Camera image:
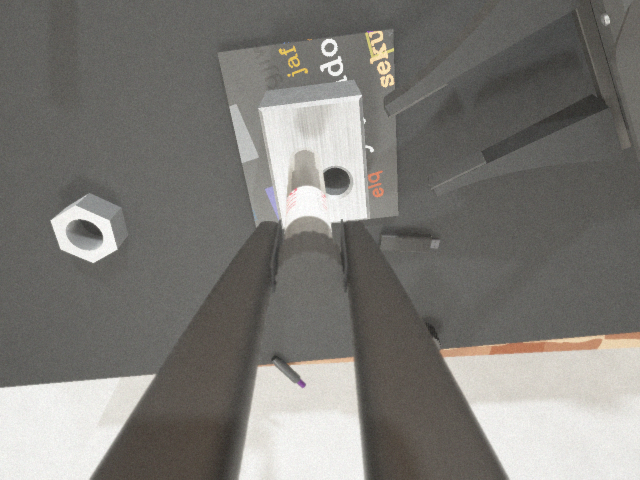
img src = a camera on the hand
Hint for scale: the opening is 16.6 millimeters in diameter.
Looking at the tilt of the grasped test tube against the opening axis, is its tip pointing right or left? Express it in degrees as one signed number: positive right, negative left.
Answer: -2
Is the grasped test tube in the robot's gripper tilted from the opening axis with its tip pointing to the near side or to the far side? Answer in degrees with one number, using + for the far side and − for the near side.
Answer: 0
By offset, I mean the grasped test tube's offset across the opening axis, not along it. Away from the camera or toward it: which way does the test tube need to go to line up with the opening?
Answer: away
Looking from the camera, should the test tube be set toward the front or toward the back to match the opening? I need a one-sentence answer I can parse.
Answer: It should be set toward the back.
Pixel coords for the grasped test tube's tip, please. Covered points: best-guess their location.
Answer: (304, 162)
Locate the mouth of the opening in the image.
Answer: (335, 183)
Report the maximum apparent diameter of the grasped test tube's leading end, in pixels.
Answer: 29
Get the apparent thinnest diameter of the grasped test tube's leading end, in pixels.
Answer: 28
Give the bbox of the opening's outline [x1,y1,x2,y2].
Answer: [320, 168, 350, 196]
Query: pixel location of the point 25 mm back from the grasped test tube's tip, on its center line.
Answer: (305, 181)
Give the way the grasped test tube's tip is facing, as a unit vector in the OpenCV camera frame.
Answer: [-0.05, -0.50, 0.87]
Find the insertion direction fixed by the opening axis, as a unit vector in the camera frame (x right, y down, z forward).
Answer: [-0.02, -0.50, 0.87]
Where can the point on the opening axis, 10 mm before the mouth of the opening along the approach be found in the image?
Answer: (336, 190)
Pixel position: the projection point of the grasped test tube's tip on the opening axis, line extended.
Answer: (337, 196)
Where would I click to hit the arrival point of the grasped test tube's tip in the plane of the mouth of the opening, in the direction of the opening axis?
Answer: (305, 150)
